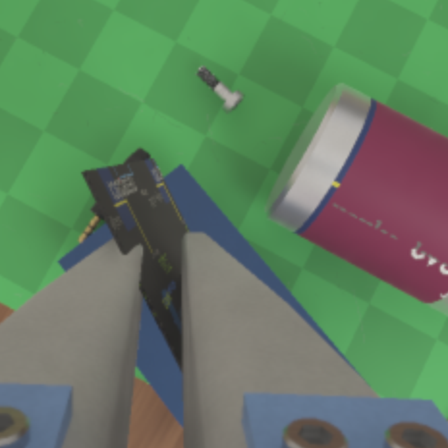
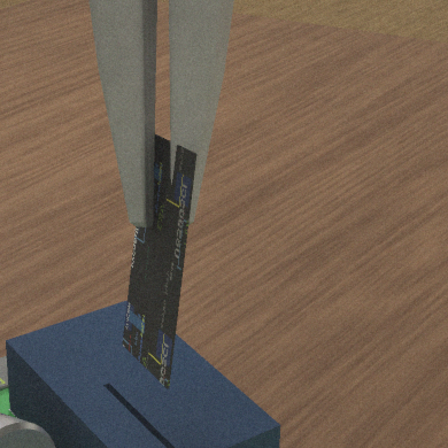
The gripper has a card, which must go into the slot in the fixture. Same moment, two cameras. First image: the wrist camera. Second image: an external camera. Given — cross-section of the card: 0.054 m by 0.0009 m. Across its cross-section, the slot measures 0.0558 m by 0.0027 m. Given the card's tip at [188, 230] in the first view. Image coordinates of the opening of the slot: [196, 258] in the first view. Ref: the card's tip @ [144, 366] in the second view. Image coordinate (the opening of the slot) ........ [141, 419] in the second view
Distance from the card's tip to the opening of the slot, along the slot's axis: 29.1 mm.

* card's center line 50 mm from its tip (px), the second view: [159, 236]
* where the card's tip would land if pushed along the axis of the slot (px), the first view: [190, 244]
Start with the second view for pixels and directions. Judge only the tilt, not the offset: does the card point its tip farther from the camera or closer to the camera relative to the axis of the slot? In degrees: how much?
closer, 18.0°
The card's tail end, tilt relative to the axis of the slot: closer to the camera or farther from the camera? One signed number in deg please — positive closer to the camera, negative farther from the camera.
-18.0
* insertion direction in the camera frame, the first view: [0.07, 0.22, 0.97]
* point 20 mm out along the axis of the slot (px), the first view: [195, 251]
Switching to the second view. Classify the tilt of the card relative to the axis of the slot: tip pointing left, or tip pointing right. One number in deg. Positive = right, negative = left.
-6.8
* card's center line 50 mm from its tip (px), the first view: [167, 258]
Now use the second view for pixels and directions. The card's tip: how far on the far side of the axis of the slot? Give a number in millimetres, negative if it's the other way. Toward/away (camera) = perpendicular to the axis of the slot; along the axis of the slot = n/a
-6
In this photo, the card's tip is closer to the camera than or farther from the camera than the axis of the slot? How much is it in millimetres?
closer, 6 mm
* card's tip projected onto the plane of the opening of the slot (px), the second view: [145, 428]
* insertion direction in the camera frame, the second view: [-0.07, 0.89, 0.45]
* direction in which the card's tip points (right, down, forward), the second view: [-0.13, 0.98, 0.14]
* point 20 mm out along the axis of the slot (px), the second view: [141, 377]
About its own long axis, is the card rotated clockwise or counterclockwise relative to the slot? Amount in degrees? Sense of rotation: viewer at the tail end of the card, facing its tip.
clockwise, 13.7°
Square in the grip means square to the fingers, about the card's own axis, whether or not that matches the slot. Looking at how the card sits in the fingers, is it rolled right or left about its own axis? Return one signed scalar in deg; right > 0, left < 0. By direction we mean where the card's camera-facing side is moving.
29.1
